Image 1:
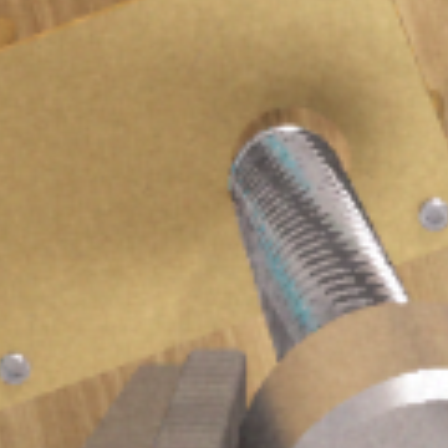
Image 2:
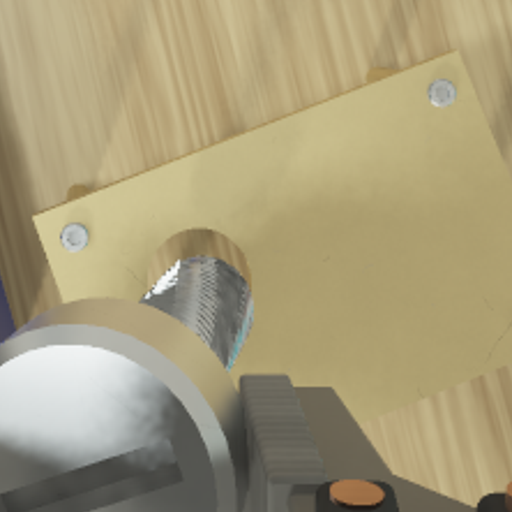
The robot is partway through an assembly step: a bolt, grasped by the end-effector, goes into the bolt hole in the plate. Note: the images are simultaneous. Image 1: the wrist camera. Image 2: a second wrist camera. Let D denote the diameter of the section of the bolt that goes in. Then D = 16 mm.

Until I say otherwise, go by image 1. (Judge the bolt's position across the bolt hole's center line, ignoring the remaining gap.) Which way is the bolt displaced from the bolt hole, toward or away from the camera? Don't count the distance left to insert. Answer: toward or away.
toward

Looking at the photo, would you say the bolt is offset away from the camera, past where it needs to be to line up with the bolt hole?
No

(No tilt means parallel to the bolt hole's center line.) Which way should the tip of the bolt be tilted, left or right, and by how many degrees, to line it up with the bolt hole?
Right, 13 degrees
